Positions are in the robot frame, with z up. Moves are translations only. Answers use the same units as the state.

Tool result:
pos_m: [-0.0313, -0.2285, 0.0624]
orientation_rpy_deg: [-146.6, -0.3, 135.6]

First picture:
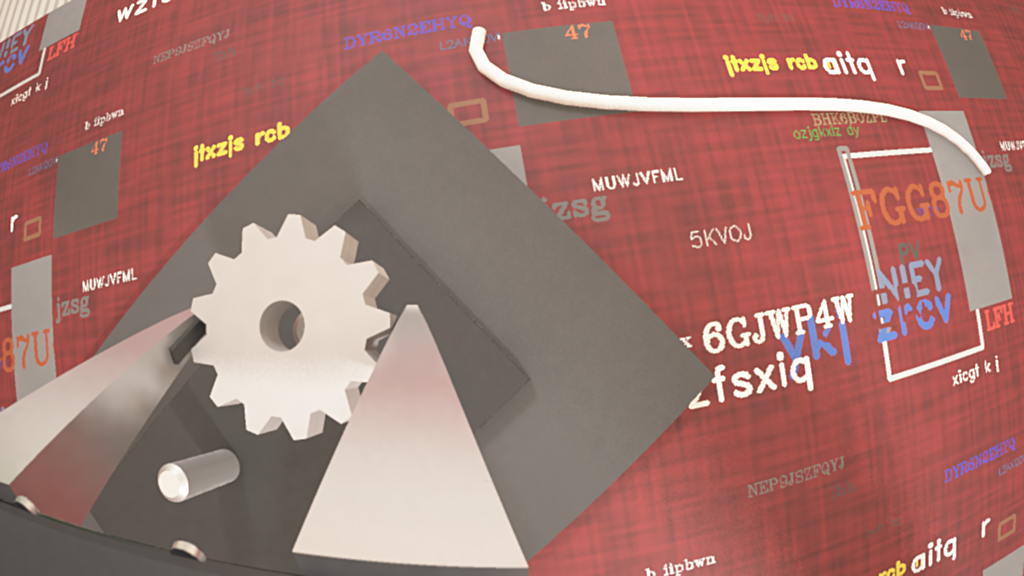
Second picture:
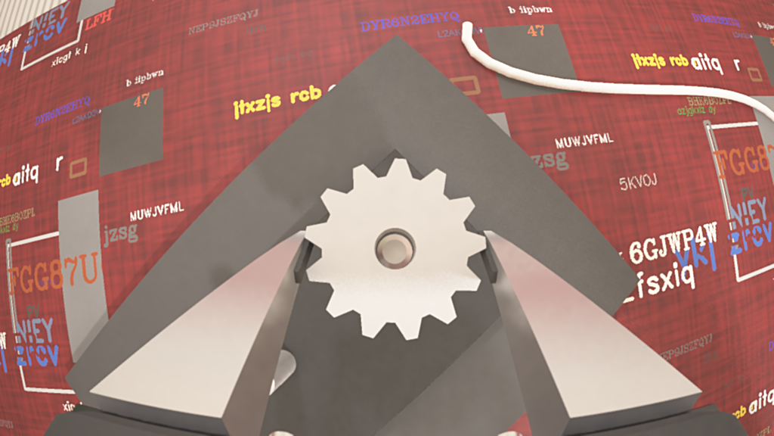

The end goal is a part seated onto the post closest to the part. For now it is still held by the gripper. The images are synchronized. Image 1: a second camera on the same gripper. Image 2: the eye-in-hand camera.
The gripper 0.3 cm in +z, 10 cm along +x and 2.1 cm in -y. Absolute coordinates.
[0.0687, -0.2495, 0.0654]
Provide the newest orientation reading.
[-146.6, -0.3, 135.6]
